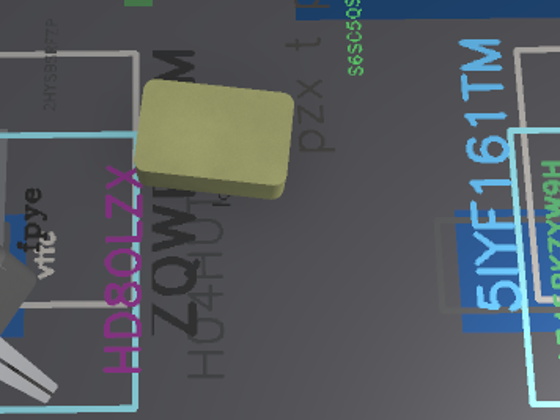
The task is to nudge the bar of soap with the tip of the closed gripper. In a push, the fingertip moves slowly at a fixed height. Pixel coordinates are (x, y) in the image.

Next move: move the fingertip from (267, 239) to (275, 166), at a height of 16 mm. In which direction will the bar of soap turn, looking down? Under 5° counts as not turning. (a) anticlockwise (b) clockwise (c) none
a
